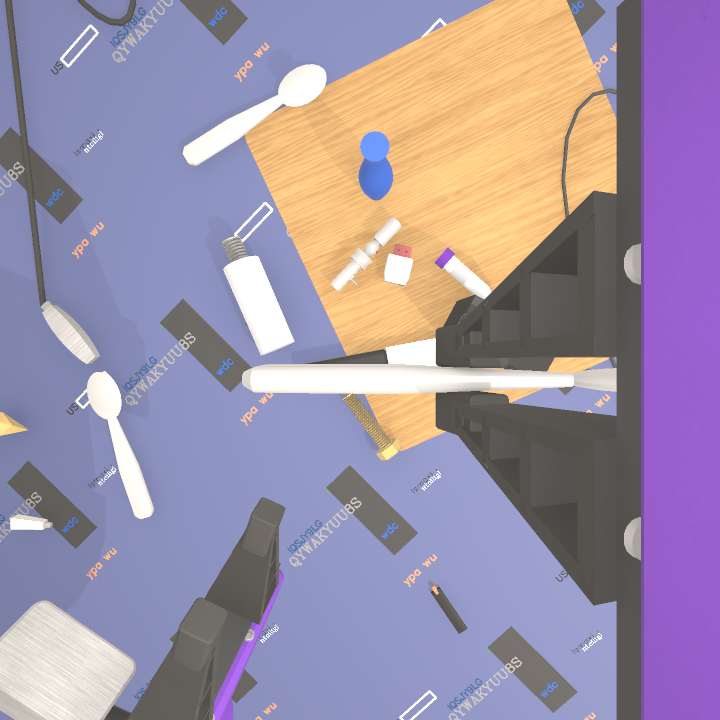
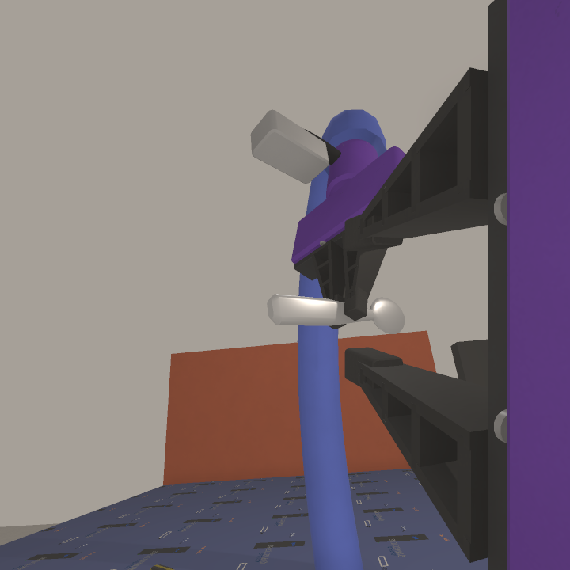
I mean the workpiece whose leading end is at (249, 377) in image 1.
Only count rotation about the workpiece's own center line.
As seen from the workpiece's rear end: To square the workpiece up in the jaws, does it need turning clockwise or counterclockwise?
Clockwise
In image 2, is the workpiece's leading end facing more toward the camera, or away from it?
Toward
